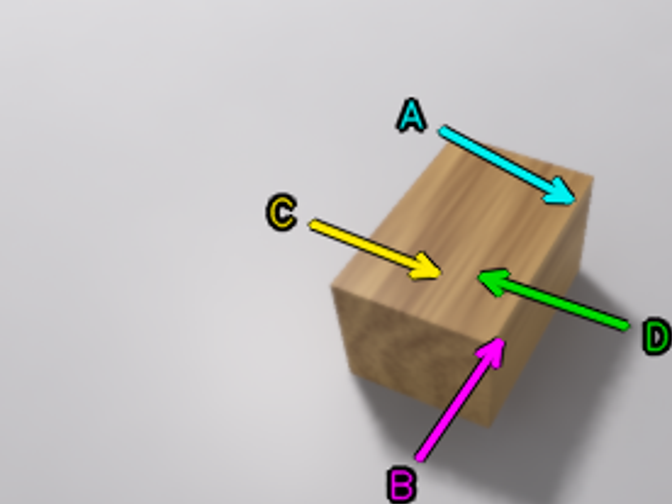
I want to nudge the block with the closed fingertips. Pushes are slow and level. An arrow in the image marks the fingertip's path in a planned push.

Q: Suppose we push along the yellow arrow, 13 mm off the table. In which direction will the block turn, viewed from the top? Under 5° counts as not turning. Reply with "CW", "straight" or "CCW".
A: straight

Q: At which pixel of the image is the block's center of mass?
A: (471, 275)

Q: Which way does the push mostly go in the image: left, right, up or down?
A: right

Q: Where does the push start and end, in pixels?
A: From (313, 224) to (434, 272)
